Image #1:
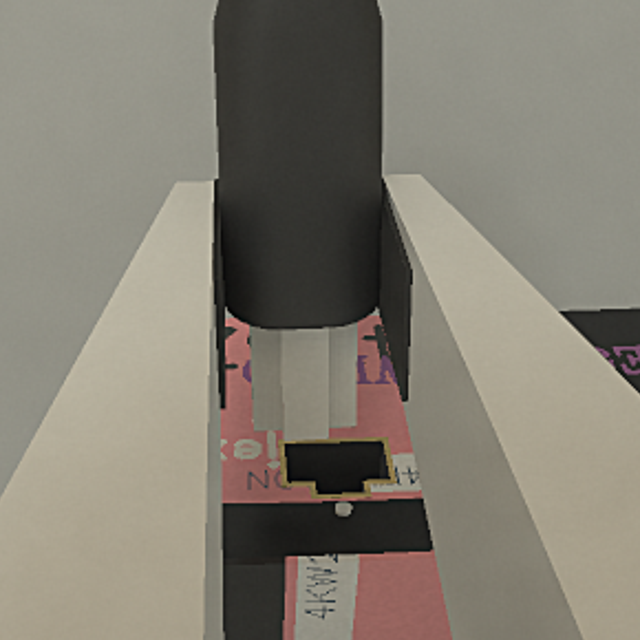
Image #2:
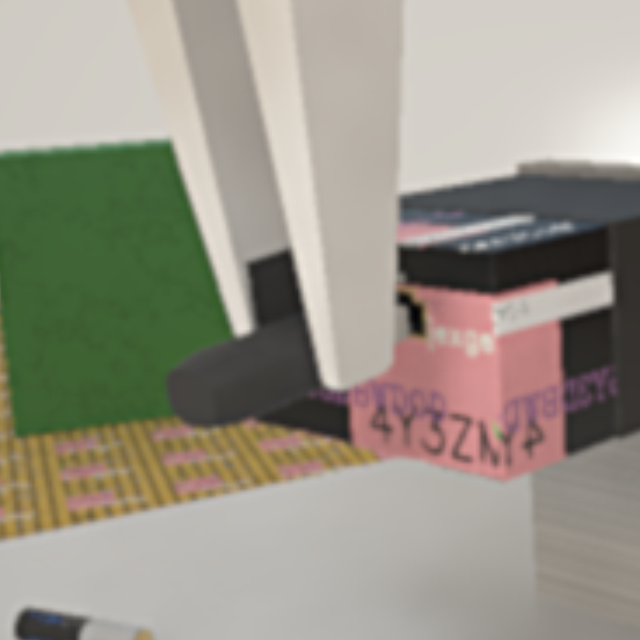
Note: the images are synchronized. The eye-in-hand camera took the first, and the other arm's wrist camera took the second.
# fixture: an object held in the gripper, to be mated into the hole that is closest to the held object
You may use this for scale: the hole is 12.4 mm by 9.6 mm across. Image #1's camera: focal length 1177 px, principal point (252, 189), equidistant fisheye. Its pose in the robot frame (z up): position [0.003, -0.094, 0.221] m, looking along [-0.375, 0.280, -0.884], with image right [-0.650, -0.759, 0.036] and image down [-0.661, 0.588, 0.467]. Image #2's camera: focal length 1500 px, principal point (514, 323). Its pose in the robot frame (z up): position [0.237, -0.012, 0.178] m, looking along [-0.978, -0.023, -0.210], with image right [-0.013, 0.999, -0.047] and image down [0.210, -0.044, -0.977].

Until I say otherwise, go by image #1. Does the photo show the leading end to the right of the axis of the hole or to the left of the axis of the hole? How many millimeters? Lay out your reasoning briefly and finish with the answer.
Leading end at (303, 414), hole at (336, 461)
Gap along the axis ≈ 9.1 mm
Pushed straight in, it lands at (300, 472)
Its miss has a component of 35.2 px left
Scale that way ≈ 8.26 px/mm
Offset = 35.2 / 8.26 = 4.3 mm
Answer: Left, 4.3 mm
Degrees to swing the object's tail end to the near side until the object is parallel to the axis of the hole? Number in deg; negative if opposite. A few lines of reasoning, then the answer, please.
If it were straight, the object would be seen about 51° from end-on
It's seen about 57° from end-on
Its tail end leans 57 - 51 = 6° to the far side, so its leading end points to the near side
Answer: 6
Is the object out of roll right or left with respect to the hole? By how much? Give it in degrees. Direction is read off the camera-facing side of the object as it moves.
Left, 1°
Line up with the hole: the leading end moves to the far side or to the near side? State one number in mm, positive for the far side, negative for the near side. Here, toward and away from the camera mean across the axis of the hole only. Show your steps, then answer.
Image #1: leading end at (303, 414), hole at (336, 461)
Image #2: leading end at (388, 319), hole at (405, 317)
Let g be the gap along the axis, d the offset away from image #1's camera, and s the offset to the right in image #1
s ≈ -4.3 mm
In image #1 it looks 5.2 mm out along the axis: 0.76 g + 0.65 d + 0.01 s = 5.2
In image #2 it looks -0.6 mm across the axis (down is positive): 0.92 d - 0.38 s = -0.6
Solving: g = 9.0 mm, d = -2.4 mm
Answer: 2.4
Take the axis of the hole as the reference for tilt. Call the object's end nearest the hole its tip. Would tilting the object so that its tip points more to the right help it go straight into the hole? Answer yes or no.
no
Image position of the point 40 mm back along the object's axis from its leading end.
(298, 81)
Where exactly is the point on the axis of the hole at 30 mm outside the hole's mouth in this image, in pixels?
(349, 250)
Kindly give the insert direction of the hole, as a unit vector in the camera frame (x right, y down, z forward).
[-0.01, 0.88, 0.47]
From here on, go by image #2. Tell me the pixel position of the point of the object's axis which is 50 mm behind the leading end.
(200, 395)
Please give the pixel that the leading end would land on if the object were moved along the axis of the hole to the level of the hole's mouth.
(419, 311)
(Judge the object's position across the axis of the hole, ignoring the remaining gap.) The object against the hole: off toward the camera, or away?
toward the camera
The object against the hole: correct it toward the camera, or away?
away
